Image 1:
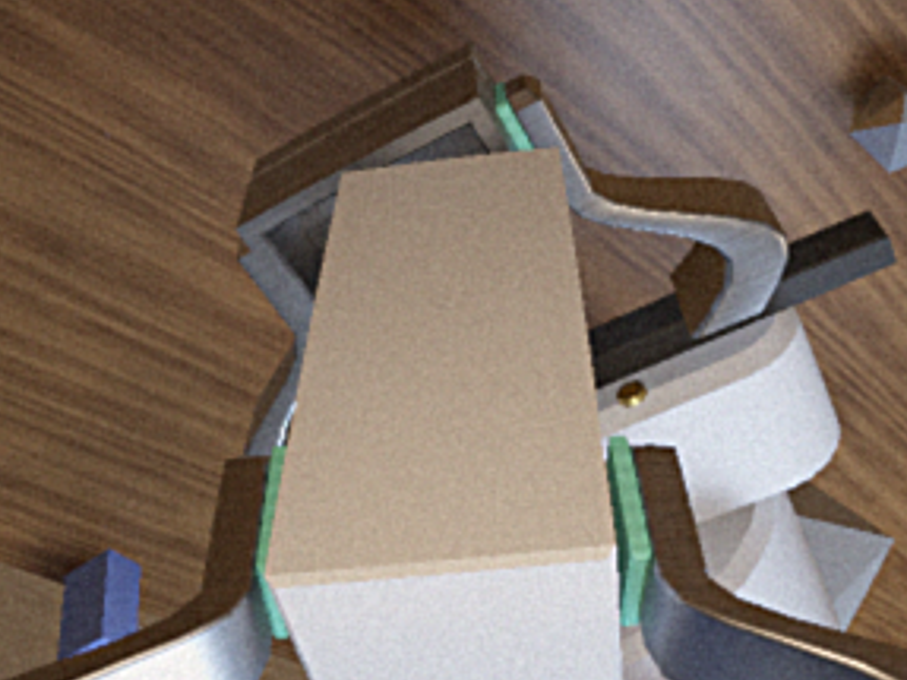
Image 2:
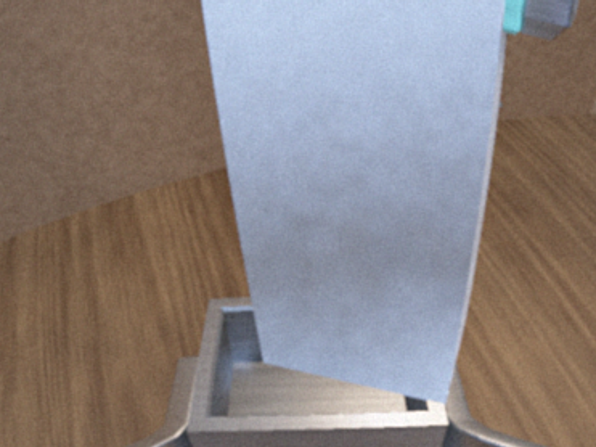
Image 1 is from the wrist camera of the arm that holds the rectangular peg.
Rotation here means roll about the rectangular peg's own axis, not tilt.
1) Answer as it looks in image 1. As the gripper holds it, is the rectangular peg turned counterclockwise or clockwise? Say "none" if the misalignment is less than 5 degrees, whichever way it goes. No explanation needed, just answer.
Counterclockwise
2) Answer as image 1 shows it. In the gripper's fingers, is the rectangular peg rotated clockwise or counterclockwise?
Counterclockwise
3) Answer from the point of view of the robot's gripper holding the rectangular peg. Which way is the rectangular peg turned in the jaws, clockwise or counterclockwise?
Counterclockwise
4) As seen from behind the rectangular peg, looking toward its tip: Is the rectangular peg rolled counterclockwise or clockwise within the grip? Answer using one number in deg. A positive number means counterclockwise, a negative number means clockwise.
7
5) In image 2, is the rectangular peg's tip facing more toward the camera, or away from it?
Away
